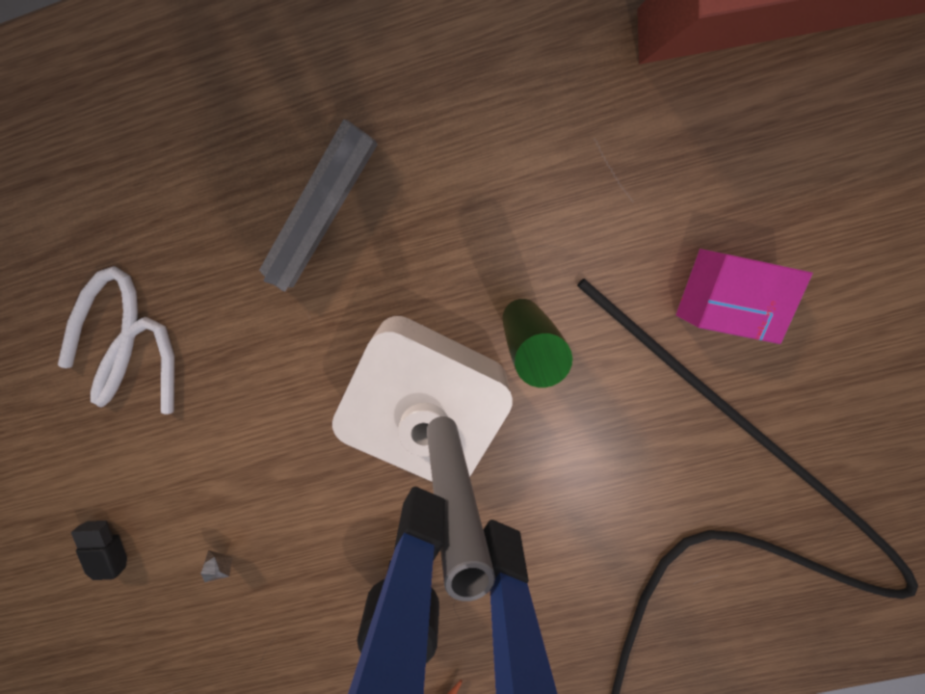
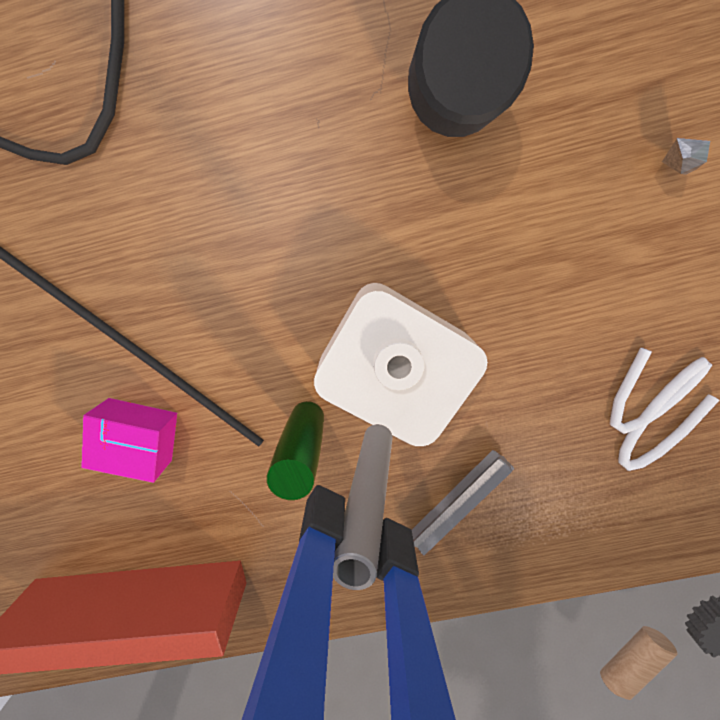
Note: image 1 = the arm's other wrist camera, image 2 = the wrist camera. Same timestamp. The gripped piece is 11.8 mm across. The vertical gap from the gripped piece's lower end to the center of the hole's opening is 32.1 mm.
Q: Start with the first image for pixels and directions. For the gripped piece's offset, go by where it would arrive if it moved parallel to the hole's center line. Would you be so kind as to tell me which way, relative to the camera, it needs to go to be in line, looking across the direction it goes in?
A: Away from the camera
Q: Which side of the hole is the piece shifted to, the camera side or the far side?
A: The camera side, 21 mm.
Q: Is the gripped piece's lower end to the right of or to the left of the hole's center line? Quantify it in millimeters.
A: right, 7 mm
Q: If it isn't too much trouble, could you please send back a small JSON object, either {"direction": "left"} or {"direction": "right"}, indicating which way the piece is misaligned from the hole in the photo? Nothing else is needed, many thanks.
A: {"direction": "right"}
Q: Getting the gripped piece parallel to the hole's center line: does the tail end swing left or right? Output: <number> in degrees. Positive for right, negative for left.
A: -8
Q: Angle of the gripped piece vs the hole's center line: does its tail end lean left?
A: no
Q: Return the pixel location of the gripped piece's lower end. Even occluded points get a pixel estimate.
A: (442, 430)
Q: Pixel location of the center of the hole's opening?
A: (423, 434)
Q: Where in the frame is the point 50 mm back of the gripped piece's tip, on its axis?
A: (458, 520)
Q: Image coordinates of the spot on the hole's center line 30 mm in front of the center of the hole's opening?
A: (417, 472)
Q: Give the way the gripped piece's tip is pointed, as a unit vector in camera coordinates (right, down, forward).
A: [-0.13, -0.32, 0.94]
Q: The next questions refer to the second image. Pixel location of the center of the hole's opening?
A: (399, 367)
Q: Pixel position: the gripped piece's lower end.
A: (378, 436)
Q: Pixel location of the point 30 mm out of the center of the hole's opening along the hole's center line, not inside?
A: (406, 391)
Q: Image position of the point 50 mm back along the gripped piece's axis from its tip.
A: (363, 517)
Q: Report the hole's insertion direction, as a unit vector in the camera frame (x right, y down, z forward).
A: [0.00, -0.32, 0.95]
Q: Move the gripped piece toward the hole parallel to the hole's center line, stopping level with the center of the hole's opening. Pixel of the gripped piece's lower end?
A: (375, 404)
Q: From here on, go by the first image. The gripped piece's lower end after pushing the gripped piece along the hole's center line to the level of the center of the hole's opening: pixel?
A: (445, 394)
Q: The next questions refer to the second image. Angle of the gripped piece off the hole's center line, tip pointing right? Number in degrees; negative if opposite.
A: 7
